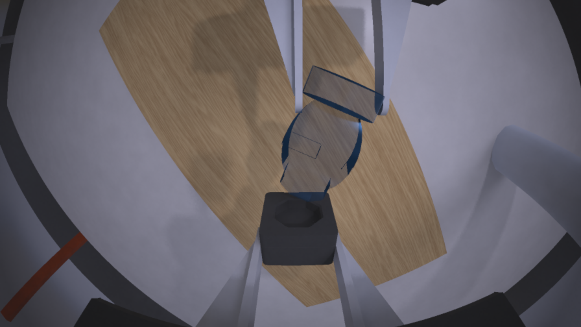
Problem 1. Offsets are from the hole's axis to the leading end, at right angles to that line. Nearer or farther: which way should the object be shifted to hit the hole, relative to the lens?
Nearer

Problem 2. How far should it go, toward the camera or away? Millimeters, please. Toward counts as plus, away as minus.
+5.1 mm

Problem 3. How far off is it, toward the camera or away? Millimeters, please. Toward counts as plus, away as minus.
-5.1 mm

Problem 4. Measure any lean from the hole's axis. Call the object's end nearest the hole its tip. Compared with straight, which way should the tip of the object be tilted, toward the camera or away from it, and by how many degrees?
Away from the camera, 2°

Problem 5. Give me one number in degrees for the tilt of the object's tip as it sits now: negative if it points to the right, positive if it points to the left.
+20°

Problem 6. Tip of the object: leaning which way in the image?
Left

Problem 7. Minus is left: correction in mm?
-2.0 mm

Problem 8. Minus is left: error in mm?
2.0 mm
